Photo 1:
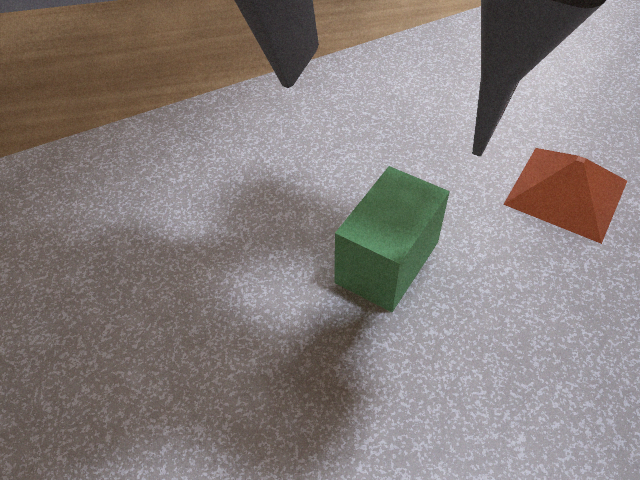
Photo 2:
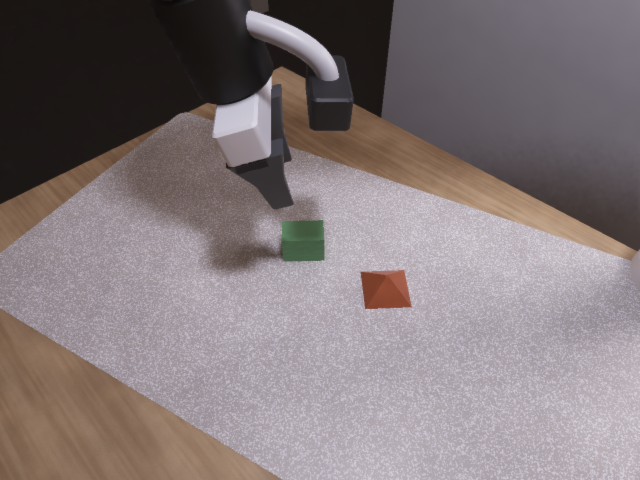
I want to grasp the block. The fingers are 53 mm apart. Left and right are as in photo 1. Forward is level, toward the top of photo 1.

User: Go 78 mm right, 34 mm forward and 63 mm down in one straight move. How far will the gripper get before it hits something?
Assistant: All the way
